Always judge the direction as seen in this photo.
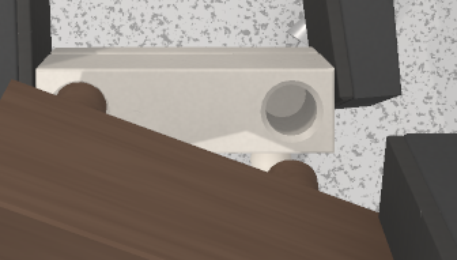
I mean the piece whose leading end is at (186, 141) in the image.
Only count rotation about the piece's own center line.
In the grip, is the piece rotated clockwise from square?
yes
